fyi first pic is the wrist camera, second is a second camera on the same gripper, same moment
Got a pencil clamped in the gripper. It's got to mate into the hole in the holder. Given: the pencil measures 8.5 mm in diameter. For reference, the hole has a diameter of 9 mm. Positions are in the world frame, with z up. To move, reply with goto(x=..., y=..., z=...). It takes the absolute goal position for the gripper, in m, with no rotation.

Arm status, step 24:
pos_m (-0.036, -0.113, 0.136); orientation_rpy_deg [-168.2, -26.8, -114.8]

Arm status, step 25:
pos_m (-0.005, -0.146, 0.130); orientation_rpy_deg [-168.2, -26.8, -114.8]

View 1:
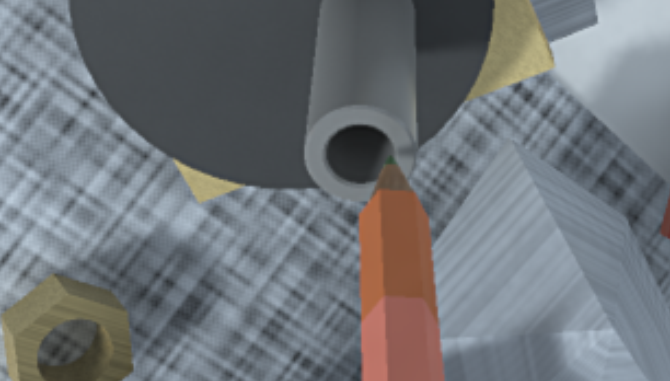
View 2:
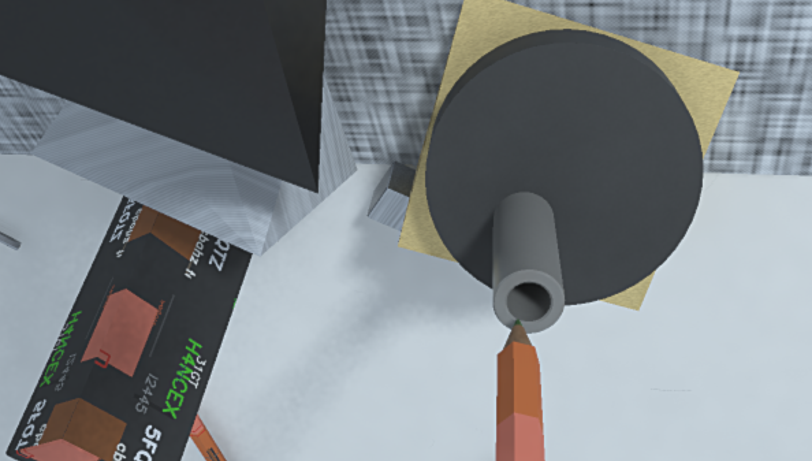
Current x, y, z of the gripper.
(-0.005, -0.146, 0.130)
